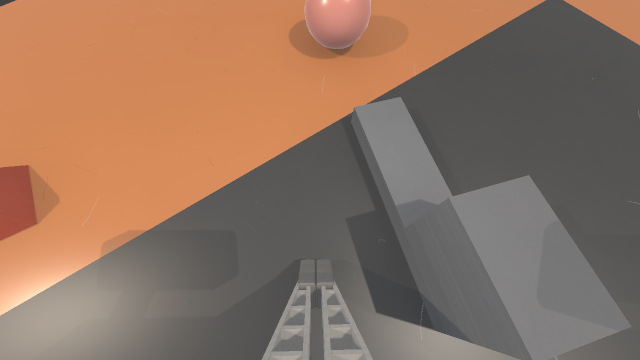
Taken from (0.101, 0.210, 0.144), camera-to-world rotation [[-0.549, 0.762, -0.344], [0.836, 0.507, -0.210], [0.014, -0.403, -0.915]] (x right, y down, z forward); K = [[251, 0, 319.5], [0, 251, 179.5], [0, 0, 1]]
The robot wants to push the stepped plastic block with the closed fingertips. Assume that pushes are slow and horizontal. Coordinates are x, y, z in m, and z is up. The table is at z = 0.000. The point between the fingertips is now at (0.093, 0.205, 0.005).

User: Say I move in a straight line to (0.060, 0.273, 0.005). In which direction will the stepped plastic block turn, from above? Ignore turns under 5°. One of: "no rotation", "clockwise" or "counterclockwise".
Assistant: counterclockwise

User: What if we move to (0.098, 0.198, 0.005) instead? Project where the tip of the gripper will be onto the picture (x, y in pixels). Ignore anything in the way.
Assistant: (298, 270)

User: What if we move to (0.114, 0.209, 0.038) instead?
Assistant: (293, 320)

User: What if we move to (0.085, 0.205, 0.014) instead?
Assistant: (324, 254)
